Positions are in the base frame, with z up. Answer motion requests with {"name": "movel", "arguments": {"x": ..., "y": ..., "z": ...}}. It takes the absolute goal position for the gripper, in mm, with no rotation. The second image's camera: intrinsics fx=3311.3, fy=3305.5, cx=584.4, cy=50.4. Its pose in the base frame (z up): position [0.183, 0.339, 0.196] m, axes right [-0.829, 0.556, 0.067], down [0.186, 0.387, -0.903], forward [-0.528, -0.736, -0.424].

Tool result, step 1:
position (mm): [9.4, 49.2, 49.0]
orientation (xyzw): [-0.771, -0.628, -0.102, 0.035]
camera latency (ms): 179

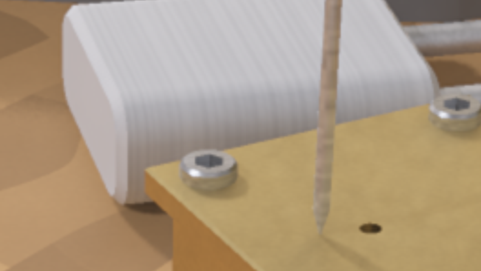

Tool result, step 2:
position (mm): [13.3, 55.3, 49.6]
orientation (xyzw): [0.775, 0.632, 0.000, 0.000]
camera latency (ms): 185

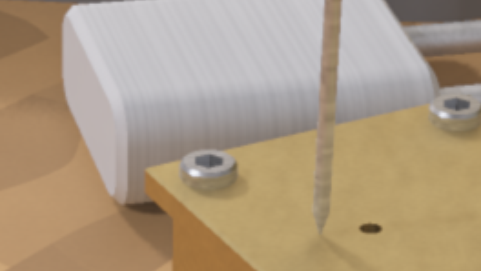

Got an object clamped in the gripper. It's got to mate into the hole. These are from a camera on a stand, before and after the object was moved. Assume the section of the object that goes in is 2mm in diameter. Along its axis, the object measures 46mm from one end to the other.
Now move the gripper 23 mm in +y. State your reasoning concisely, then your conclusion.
Now at [13.3, 55.3, 49.6]
Move by [0.0, 23.0, 0.0]
x: 13.3 + 0.0 = 13.3
y: 55.3 + 23.0 = 78.3
z: 49.6 + 0.0 = 49.6
Answer: {"name": "movel", "arguments": {"x": 13.3, "y": 78.3, "z": 49.6}}
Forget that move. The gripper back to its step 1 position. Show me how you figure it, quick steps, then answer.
Now at [13.3, 55.3, 49.6]
Move by [-3.9, -6.1, -0.6]
x: 13.3 - 3.9 = 9.4
y: 55.3 - 6.1 = 49.2
z: 49.6 - 0.6 = 49.0
Answer: {"name": "movel", "arguments": {"x": 9.4, "y": 49.2, "z": 49.0}}
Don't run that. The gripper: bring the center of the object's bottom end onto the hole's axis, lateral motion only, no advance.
{"name": "movel", "arguments": {"x": 7.4, "y": 56.5, "z": 49.6}}
